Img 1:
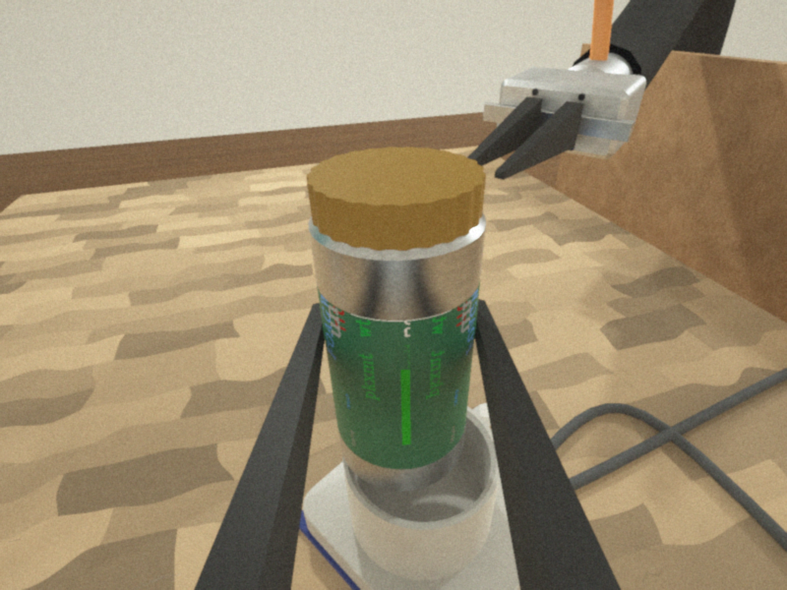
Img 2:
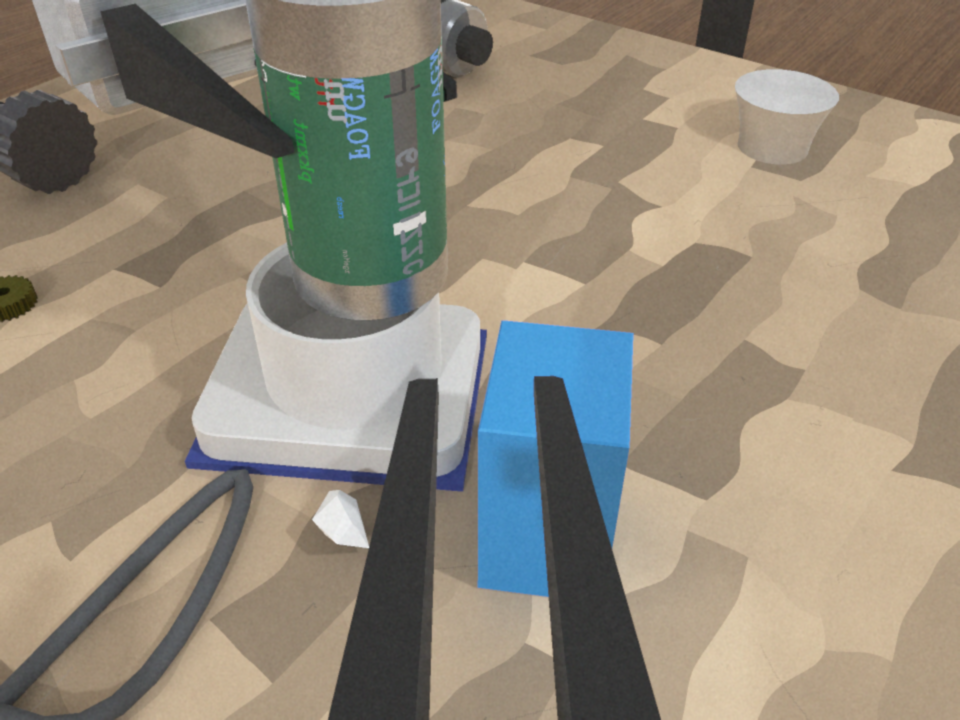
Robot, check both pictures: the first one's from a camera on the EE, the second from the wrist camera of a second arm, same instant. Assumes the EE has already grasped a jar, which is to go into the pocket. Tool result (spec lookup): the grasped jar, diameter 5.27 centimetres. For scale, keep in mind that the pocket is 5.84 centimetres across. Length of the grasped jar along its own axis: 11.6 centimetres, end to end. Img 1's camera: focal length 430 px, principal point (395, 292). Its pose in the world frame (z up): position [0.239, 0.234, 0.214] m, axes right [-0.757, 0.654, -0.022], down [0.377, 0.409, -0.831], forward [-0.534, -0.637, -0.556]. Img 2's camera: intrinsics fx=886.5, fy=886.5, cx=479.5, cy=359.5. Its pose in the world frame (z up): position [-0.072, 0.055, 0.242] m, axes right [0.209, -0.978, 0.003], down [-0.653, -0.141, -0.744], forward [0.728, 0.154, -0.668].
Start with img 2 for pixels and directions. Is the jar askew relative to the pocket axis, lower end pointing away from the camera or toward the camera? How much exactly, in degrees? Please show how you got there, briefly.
If it were straight, the jar would be seen about 54° from end-on
It's seen about 54° from end-on
Its tail end leans 54 - 54 = 0°
Final answer: 0°

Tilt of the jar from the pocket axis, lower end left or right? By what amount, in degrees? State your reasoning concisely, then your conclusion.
Lower end at (371, 276)
50 mm back along its center line: (358, 144)
If it were straight, that would be at (358, 144)
The difference has a component of 0.0 px right
At about 3.28 px/mm, that's 0.0 / 3.28 = 0.0 mm
Its tail end leans asin(0.0 / 50) = 0° that way
Final answer: 0°

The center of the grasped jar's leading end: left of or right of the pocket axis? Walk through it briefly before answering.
Lower end at (371, 276), pocket at (343, 280)
Gap along the axis ≈ 1.9 mm
Pushed straight in, it lands at (372, 280)
Its miss has a component of 28.8 px right
Scale that way ≈ 2.91 px/mm
Offset = 28.8 / 2.91 = 9.9 mm
Final answer: right
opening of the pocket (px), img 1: (421, 450)
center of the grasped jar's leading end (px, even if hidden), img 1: (401, 436)
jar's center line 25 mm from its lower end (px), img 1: (400, 396)
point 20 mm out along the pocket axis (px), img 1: (421, 419)
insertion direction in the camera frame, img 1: [0.02, 0.83, 0.56]
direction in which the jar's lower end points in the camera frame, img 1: [0.02, 0.83, 0.56]
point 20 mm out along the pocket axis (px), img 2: (337, 232)
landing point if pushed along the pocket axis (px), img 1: (401, 439)

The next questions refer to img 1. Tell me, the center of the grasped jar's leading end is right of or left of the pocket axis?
left

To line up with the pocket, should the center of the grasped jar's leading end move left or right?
right
